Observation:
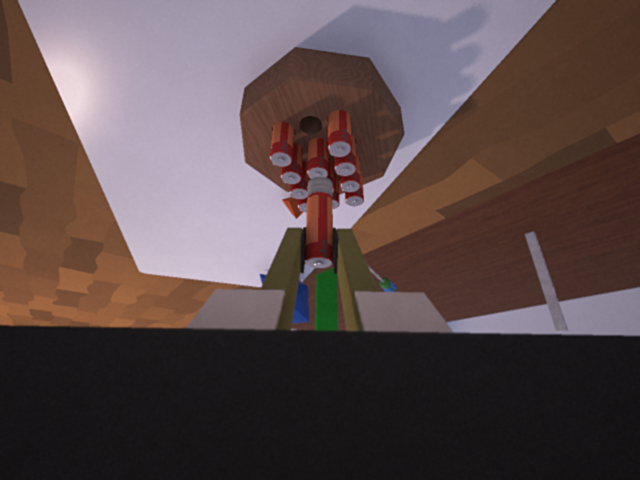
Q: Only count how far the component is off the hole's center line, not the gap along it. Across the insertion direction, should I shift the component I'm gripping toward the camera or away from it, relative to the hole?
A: I should shift it away from the camera.
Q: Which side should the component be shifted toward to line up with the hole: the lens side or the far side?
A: the far side
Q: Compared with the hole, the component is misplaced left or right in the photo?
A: Right
